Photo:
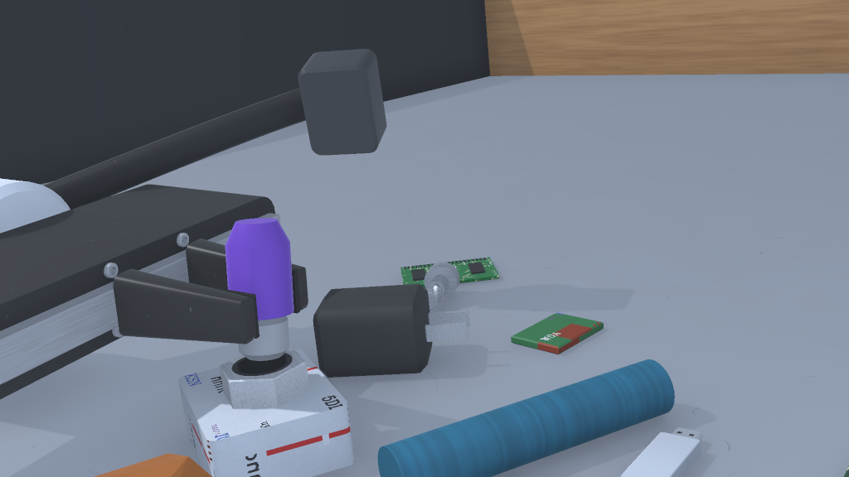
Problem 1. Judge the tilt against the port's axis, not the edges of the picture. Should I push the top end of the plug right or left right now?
Left
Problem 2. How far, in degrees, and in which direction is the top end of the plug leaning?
5° to the right
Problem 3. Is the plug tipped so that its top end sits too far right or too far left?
right
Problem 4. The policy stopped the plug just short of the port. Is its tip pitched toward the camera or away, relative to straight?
Its tip is pitched toward the camera.
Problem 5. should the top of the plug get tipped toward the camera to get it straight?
yes
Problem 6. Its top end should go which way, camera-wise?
Toward the camera.
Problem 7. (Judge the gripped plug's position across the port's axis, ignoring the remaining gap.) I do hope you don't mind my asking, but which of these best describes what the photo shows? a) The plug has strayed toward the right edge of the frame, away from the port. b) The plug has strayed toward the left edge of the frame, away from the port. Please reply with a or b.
a
